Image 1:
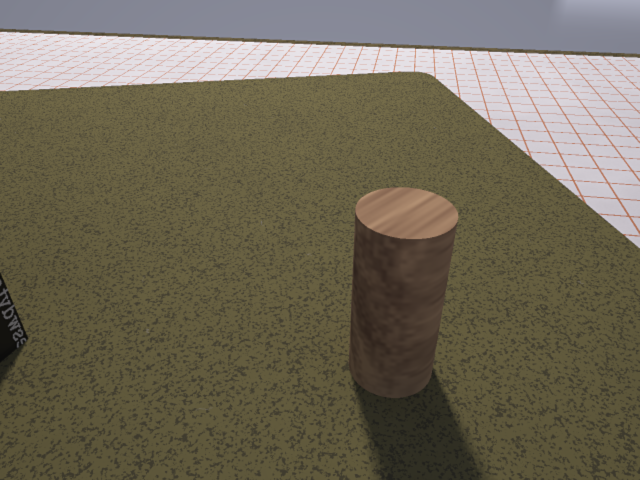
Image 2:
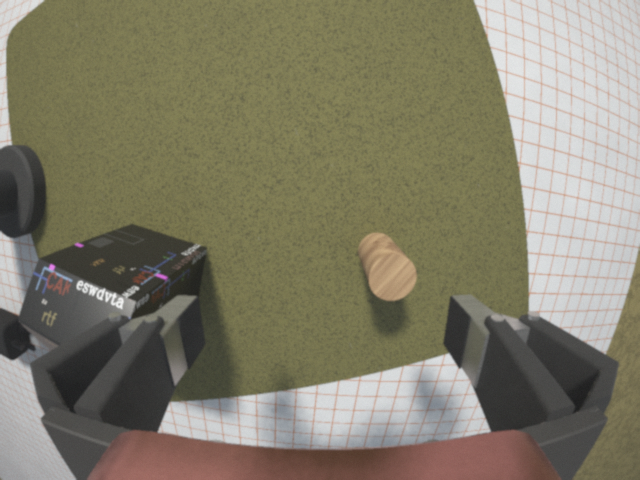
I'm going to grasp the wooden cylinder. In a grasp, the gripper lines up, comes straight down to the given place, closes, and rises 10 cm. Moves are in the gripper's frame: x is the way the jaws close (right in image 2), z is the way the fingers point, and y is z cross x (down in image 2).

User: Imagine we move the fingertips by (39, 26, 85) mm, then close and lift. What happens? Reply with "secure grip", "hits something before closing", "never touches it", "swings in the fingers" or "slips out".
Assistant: slips out

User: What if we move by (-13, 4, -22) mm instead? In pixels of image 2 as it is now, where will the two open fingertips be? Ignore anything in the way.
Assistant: (152, 354) and (430, 360)

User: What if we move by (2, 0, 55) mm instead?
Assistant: (239, 276) and (416, 276)

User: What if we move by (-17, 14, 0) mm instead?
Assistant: (171, 347) and (402, 353)

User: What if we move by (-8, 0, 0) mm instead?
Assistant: (184, 319) and (428, 321)
